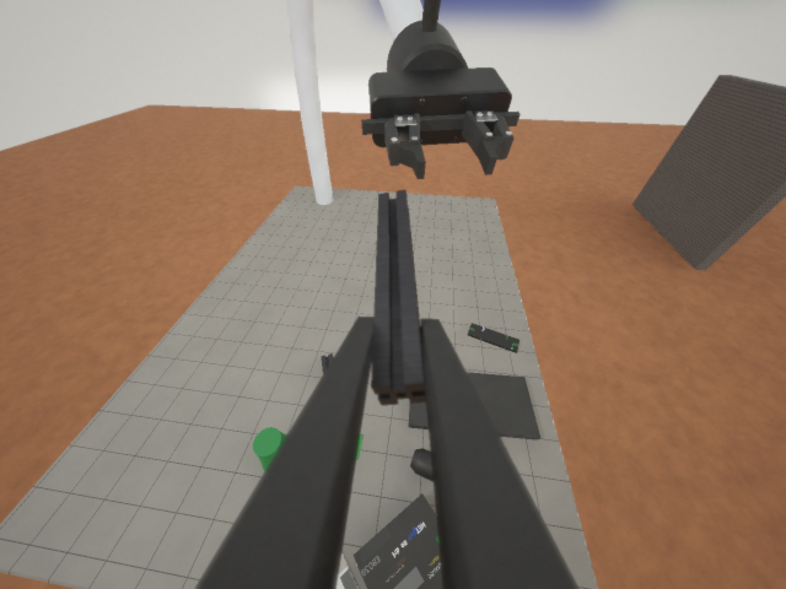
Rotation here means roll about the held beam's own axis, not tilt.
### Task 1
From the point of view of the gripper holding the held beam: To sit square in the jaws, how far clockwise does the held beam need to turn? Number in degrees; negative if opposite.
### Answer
10
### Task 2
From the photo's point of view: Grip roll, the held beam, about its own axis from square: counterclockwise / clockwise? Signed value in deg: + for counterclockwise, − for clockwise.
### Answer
10
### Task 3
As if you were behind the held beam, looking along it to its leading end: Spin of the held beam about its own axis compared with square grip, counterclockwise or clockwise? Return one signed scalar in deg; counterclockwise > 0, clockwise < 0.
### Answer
10
